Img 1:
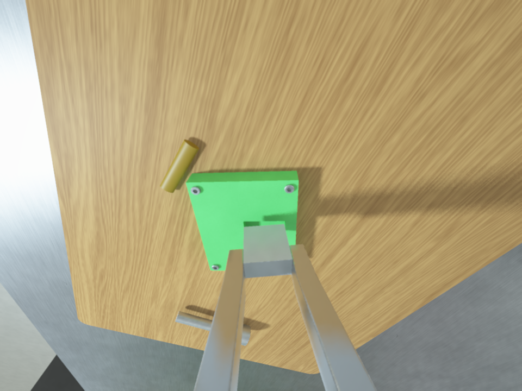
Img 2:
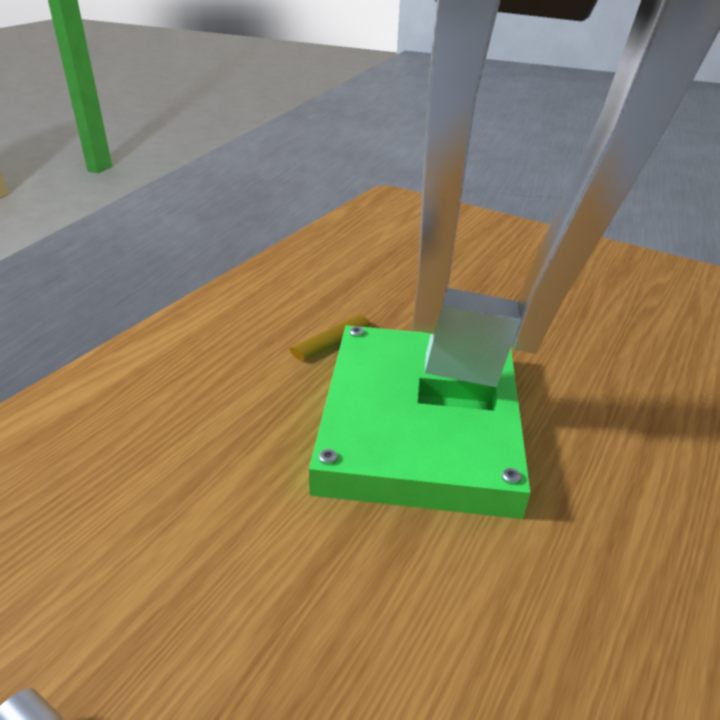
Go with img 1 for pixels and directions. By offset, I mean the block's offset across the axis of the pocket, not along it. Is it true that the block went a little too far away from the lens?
No
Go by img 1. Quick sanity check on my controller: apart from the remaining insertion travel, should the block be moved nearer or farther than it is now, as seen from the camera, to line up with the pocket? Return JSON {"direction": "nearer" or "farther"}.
{"direction": "farther"}
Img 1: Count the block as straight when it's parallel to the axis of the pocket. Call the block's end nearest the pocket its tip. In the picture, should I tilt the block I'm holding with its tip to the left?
No
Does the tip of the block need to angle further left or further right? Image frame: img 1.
Further right
